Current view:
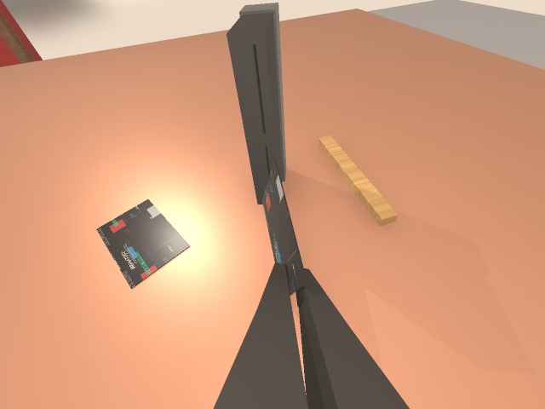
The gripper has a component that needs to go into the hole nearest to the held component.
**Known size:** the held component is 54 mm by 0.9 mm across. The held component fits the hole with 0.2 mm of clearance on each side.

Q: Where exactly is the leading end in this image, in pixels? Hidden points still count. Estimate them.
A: (268, 181)
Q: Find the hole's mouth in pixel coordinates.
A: (269, 175)
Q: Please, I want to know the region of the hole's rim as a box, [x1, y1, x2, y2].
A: [265, 147, 272, 197]
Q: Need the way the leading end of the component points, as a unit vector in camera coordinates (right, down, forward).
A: [-0.19, -0.85, 0.49]
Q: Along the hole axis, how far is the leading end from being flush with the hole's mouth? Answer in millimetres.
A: 8.1 mm
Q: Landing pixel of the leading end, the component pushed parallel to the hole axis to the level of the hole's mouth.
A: (269, 175)
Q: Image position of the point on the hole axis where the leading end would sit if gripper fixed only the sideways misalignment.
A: (268, 181)
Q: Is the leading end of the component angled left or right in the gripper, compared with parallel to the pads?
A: left
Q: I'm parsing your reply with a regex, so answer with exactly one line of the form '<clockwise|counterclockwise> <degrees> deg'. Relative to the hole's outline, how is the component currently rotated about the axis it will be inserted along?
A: clockwise 15 deg
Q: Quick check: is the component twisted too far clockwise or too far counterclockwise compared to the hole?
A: clockwise
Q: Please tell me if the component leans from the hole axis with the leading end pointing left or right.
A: left
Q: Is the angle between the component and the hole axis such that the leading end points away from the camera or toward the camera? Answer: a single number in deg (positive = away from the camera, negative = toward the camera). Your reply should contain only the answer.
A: -10
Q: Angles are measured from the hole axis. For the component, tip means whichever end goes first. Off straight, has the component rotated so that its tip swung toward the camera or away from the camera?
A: Toward the camera
